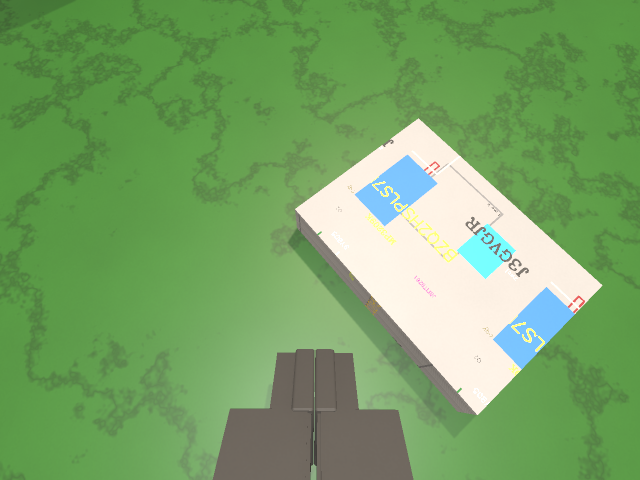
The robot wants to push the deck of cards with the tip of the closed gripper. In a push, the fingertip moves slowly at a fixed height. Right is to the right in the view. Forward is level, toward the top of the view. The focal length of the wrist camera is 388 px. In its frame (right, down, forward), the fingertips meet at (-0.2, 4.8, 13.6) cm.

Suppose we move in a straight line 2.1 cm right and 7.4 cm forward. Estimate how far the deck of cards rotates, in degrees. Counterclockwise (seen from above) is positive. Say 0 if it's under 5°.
-27
